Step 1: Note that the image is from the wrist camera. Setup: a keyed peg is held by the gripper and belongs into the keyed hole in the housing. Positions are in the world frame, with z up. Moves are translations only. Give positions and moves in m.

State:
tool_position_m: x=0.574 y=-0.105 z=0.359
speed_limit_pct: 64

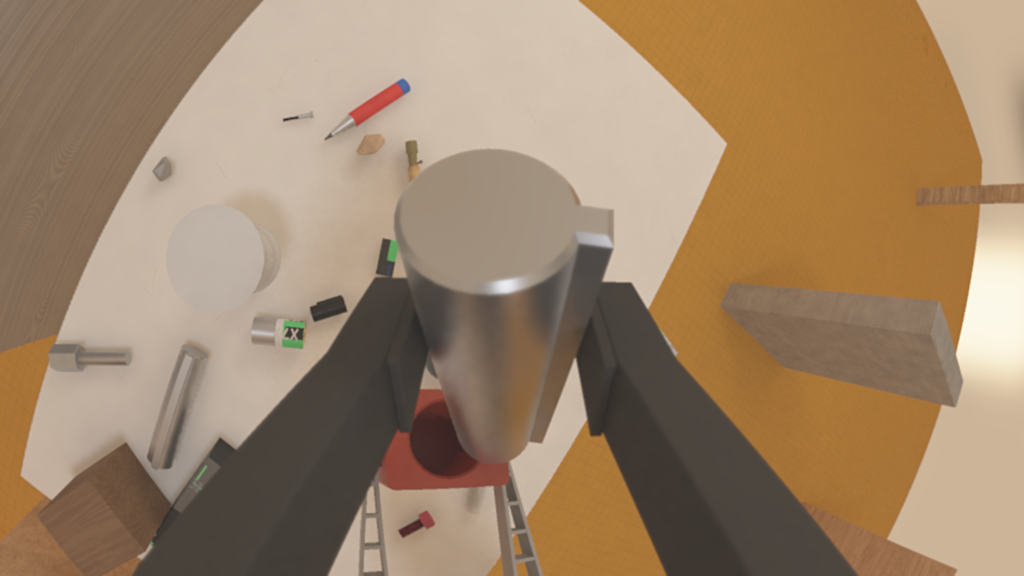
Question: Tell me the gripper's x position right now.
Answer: 0.574
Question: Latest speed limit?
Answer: 64%
